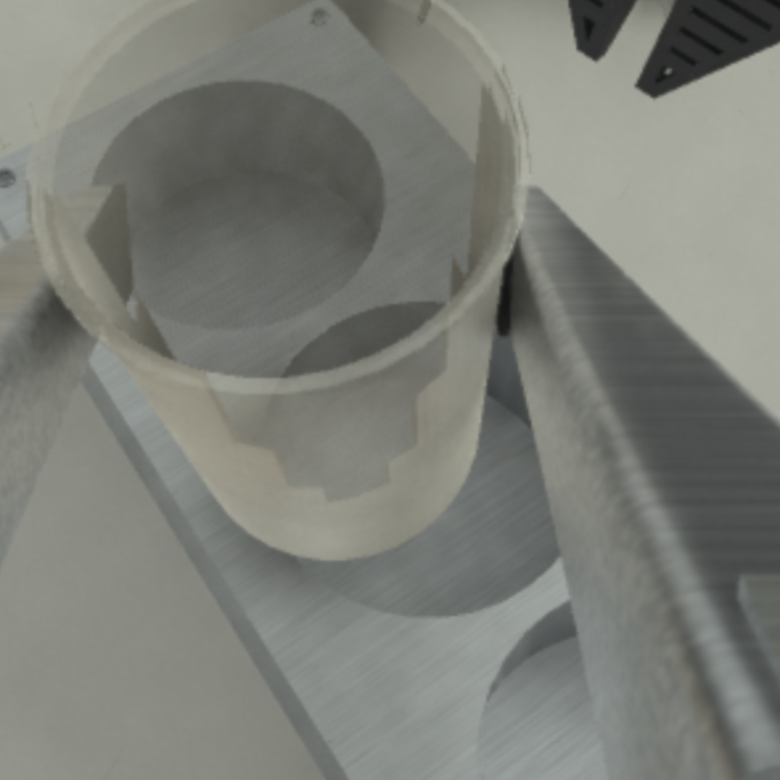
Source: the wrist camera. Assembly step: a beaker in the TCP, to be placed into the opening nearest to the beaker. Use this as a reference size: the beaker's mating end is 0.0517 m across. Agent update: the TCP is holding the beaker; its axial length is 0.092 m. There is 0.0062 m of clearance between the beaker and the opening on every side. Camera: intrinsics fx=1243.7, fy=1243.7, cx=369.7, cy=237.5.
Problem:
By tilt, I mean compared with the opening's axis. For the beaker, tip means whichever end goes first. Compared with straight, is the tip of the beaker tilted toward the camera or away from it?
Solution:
The tip is tilted 4° away from the camera.
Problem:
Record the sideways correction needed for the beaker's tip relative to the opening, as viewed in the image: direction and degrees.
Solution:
Left, 3°
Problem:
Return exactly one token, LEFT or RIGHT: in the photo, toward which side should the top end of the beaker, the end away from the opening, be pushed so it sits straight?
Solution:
RIGHT
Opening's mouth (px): [424, 448]
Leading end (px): [336, 416]
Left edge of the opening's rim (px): [258, 444]
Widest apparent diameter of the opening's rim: 335 px
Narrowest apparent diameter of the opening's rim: 313 px
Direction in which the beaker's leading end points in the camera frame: [0.05, 0.45, 0.89]
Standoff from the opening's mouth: 15.7 mm
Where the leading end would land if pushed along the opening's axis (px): [338, 448]
